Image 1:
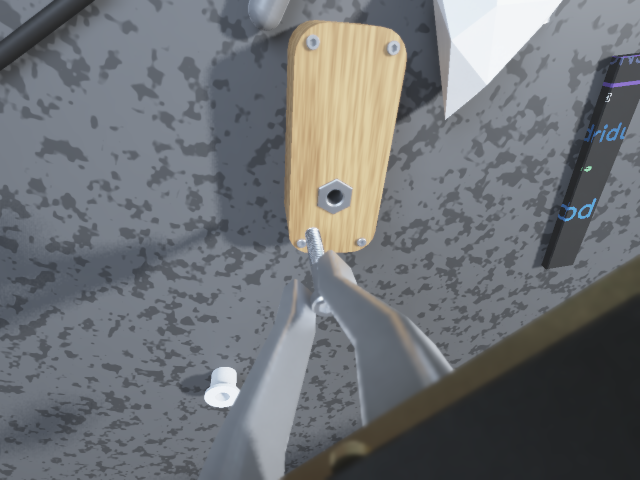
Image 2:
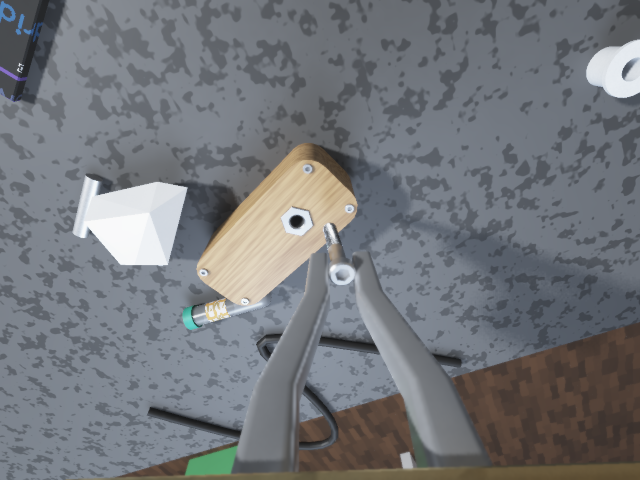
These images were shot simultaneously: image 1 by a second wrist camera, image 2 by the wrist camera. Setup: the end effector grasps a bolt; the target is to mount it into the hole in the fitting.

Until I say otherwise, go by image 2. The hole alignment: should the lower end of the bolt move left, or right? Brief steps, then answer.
Tip at (329, 228), hole at (297, 222)
Gap along the axis ≈ 8.5 mm
Pushed straight in, it lands at (328, 219)
Its miss has a component of 31.9 px right
Scale that way ≈ 2.2 px/mm
Offset = 31.9 / 2.2 = 14.5 mm
Answer: Left
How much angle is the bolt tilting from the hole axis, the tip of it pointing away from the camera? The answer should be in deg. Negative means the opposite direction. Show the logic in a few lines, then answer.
If it were straight, the bolt would be seen about 28° from end-on
It's seen about 25° from end-on
Its tail end leans 28 - 25 = 3° closer to the camera, so its tip points farther from the camera
Answer: 3
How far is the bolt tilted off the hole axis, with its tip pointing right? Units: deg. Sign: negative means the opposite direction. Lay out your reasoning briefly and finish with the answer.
Tip at (329, 228)
30 mm back along its center line: (339, 262)
If it were straight, that would be at (333, 266)
The difference has a component of 5.6 px right
At about 2.77 px/mm, that's 5.6 / 2.77 = 2.0 mm
Its tail end leans asin(2.0 / 30) = 4° that way, so its tip points left
Answer: -4
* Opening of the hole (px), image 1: (335, 197)
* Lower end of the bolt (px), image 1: (312, 233)
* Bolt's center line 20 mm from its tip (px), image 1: (319, 267)
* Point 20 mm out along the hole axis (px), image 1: (345, 222)
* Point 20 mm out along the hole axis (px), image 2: (295, 244)
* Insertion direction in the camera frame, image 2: [-0.01, -0.51, 0.86]
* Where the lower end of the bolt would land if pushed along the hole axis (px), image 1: (309, 222)
